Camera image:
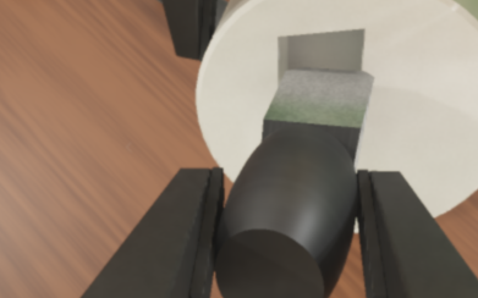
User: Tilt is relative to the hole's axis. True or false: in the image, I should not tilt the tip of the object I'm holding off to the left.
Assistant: False
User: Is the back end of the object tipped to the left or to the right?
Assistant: left
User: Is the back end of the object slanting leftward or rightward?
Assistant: It slants leftward.
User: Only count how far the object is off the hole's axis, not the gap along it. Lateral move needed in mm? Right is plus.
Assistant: -2.5 mm
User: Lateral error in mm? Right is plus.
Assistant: 2.5 mm
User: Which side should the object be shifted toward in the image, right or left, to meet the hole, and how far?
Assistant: Left, 2.5 mm
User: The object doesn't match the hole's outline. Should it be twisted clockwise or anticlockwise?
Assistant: anticlockwise
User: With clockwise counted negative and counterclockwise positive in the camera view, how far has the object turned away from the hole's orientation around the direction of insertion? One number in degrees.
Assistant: -5°
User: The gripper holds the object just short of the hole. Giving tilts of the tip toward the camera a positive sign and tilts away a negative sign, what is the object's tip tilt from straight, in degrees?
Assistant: +3°
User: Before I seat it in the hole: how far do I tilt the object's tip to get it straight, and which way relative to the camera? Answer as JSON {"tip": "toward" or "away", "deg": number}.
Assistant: {"tip": "away", "deg": 3}
